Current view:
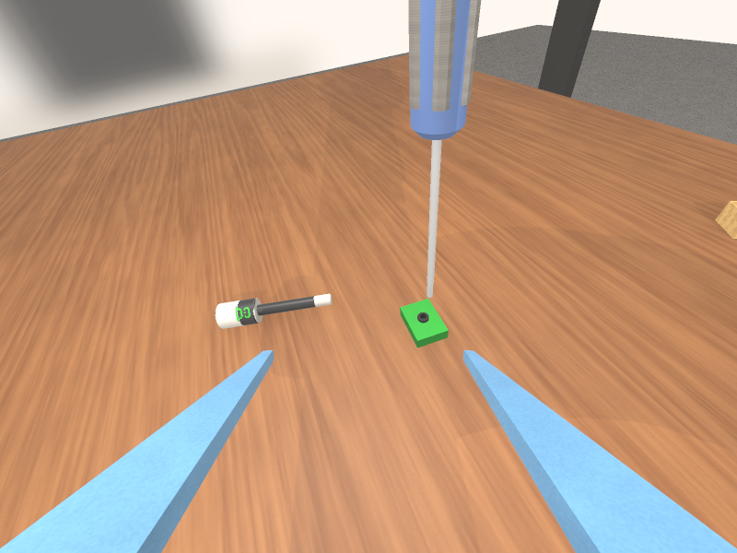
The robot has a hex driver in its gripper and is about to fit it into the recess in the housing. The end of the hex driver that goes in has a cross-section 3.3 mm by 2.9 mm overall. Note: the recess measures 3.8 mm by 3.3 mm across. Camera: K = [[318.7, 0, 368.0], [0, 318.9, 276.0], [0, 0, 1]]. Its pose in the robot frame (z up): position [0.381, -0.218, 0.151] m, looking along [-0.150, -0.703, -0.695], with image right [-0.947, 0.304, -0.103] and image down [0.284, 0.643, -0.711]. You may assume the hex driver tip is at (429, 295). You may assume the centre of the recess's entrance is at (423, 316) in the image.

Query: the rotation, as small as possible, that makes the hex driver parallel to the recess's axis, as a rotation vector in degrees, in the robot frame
[0, 0, 0]
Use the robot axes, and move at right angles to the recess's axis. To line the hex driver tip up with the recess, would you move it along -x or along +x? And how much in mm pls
+x, 3 mm
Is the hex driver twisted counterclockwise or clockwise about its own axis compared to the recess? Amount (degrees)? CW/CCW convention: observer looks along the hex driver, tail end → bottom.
Hard to tell from this view: somewhere between 29° clockwise and 21° counterclockwise. I'd look again from closer, or from another side.
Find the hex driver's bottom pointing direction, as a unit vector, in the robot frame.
[0.00, 0.00, -1.00]
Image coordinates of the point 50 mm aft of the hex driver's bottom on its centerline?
(433, 214)
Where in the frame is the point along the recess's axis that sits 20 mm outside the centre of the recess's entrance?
(423, 291)
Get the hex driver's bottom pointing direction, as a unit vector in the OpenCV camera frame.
[0.10, 0.71, 0.70]
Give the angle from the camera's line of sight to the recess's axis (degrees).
38°
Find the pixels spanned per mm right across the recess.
1.8
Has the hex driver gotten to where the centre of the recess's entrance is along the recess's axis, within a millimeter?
No
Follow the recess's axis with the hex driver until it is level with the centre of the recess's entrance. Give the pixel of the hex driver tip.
(428, 316)
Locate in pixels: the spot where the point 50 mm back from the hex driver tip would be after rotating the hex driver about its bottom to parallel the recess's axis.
(433, 214)
